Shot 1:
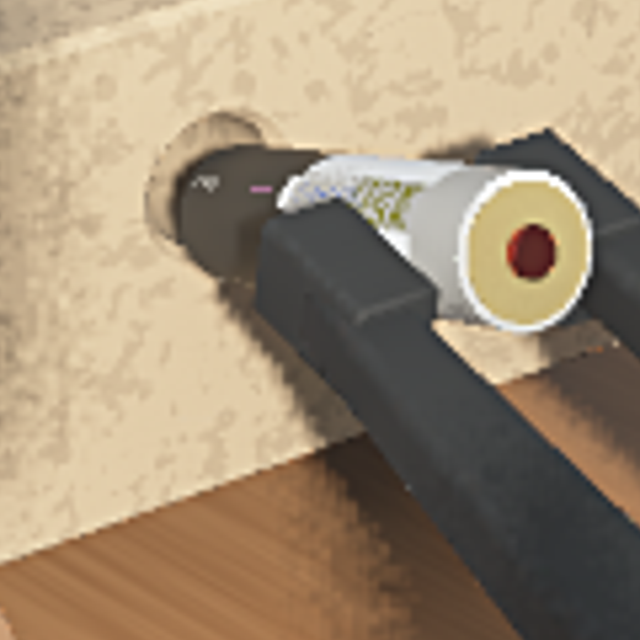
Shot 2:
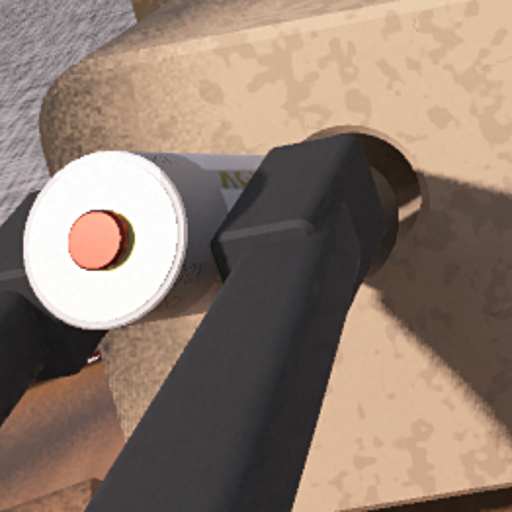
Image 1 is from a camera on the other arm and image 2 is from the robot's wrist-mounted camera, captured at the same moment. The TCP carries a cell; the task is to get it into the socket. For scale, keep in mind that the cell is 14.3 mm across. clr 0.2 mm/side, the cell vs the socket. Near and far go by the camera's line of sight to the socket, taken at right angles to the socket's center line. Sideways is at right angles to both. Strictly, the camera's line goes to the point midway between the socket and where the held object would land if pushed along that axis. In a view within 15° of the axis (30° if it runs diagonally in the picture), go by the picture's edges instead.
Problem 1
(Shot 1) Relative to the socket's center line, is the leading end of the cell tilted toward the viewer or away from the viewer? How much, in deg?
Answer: Away, 16°
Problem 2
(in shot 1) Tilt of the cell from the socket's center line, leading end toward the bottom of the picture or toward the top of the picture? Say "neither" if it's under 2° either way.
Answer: Down
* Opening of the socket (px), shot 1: (216, 186)
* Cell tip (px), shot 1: (240, 214)
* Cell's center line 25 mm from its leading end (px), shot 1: (373, 231)
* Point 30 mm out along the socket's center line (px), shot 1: (386, 316)
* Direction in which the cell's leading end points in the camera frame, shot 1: [-0.44, -0.08, 0.89]
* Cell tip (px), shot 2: (338, 223)
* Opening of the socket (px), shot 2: (353, 199)
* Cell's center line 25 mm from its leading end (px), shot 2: (237, 230)
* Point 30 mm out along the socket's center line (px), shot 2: (256, 320)
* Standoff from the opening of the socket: 4.9 mm
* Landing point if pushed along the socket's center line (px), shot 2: (351, 205)
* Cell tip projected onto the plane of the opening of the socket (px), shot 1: (213, 194)
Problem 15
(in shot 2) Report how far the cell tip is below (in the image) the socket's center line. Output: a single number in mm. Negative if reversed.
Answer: 0.8
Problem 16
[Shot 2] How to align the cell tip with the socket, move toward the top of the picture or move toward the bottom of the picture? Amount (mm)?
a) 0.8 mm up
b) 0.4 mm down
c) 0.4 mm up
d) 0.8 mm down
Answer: a
